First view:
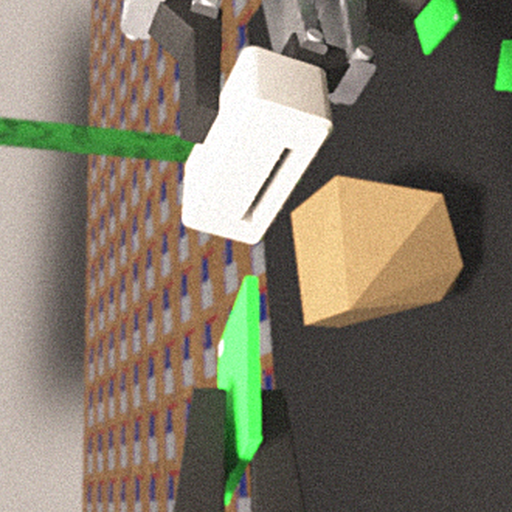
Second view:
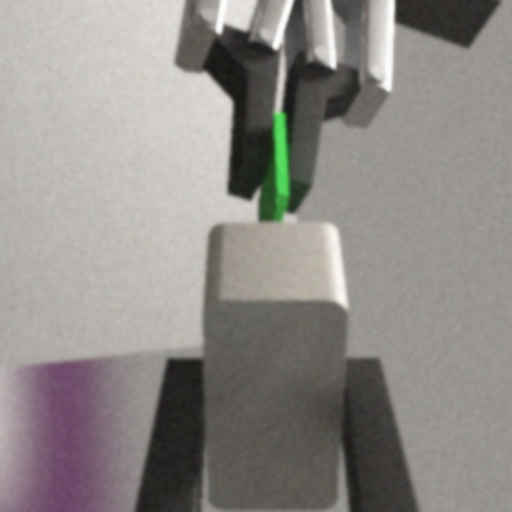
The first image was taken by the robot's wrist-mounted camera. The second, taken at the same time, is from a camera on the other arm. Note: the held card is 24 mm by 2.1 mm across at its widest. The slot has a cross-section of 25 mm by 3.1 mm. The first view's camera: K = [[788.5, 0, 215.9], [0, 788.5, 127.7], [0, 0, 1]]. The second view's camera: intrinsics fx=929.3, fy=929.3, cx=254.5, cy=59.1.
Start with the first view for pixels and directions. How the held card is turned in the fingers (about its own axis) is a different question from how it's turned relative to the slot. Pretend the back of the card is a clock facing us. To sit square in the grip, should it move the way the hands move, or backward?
It should move backward, 12°.

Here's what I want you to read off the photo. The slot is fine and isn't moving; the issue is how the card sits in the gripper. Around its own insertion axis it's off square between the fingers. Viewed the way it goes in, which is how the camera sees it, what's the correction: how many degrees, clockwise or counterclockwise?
12 degrees counterclockwise

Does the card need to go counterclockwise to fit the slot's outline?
No

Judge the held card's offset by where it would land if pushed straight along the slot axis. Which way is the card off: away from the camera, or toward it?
away

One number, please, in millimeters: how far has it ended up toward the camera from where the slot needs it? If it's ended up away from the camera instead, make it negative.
-4.0 mm

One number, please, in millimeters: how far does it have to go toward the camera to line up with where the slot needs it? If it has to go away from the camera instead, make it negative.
+4.0 mm

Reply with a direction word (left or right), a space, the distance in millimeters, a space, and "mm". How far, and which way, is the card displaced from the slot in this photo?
left 6.9 mm
